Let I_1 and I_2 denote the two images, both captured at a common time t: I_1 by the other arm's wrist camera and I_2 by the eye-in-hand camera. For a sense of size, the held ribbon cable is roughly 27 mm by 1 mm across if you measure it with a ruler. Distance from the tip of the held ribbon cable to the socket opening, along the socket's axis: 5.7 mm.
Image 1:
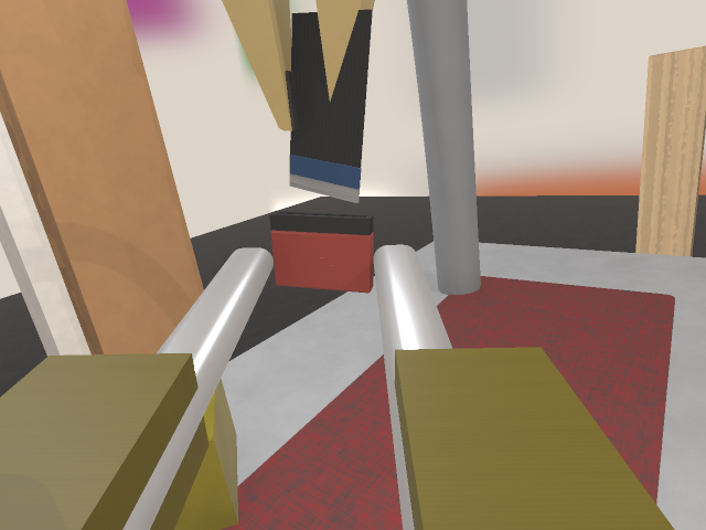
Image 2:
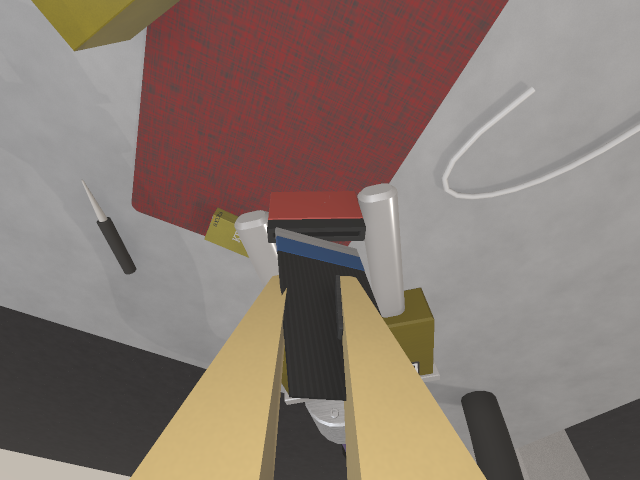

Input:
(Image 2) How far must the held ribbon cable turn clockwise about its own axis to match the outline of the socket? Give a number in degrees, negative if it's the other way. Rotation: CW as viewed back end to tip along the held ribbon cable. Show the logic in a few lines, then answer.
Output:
Across its tip, its midline runs from [276, 228] to [355, 249]
Matched to the socket, that would run from [273, 243] to [360, 236]
So it's rolled about 23° clockwise
Answer: -23
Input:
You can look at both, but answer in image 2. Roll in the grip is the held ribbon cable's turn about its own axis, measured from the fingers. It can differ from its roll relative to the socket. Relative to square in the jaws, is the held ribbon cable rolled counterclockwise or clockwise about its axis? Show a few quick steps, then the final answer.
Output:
Across its tip, its midline runs from [276, 228] to [355, 249]
Square in the fingers, that would run from [273, 243] to [360, 236]
So it's rolled about 23° clockwise
Answer: Clockwise
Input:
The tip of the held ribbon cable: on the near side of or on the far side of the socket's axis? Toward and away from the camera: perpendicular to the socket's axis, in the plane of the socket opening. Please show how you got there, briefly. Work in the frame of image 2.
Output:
Image 2: tip at [317, 239], socket at [316, 235]
Image 1: tip at [322, 194], socket at [320, 214]
Let g be the gap along the axis, d the offset away from image 2's camera, and s the offset to the right in image 2
s ≈ 0.1 mm
In image 2 it looks 1.5 mm out along the axis: 0.61 g + 0.8 d = 1.5
In image 1 it looks 6.1 mm out along the axis: 0.97 g - 0.23 d - 0.05 s = 6.1
Solving: g = 5.7 mm, d = -2.5 mm
Answer: Near side
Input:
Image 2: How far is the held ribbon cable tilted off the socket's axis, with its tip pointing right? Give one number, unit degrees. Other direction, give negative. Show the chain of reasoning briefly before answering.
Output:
Tip at [317, 239]
20 mm back along its center line: [329, 288]
If it were straight, that would be at [322, 288]
The difference has a component of 7.0 px right
At about 3.93 px/mm, that's 7.0 / 3.93 = 1.8 mm
Its back end leans asin(1.8 / 20) = 5° that way, so its tip points left
Answer: -5
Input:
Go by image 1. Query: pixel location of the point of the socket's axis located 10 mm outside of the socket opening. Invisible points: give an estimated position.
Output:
[319, 181]
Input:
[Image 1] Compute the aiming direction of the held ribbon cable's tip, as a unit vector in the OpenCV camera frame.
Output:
[-0.07, 0.92, 0.38]
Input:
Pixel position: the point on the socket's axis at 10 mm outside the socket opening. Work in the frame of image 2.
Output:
[318, 255]
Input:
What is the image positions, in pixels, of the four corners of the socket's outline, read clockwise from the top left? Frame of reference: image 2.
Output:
[273, 233], [359, 231], [359, 236], [273, 238]
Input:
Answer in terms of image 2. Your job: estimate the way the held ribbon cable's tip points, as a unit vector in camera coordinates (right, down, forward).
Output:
[-0.16, -0.62, 0.77]
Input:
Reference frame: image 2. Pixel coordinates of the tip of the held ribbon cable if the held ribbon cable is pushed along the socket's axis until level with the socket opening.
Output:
[316, 228]
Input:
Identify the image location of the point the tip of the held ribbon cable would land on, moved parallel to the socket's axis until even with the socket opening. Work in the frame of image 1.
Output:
[323, 212]
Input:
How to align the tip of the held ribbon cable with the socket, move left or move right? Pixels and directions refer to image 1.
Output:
Left
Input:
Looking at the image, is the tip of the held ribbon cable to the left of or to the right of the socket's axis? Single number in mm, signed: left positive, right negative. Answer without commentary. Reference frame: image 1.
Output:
-0.7
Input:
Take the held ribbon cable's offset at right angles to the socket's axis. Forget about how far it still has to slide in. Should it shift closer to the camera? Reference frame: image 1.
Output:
Yes
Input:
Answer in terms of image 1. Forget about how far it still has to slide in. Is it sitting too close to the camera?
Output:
No
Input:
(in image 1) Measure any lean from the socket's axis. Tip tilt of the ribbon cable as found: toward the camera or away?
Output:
As found, the tip is tilted 2° away from the camera.
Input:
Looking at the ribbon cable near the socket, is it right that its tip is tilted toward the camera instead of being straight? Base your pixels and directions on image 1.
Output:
No
